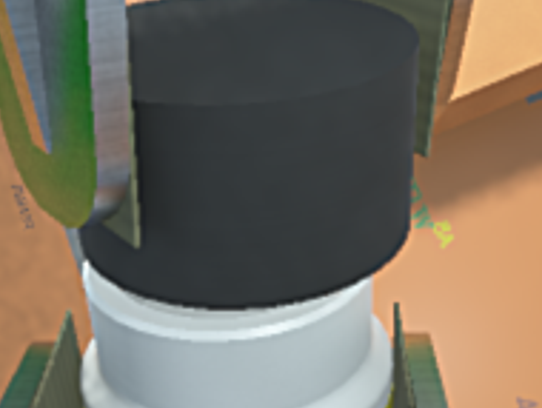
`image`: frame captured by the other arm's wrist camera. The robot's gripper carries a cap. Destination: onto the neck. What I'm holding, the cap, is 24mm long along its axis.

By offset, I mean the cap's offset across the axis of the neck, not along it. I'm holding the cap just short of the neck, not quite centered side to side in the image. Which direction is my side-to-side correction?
Leftward.

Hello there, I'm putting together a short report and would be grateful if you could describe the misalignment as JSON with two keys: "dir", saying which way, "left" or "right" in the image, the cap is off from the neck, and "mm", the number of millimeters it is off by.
{"dir": "right", "mm": 2.6}
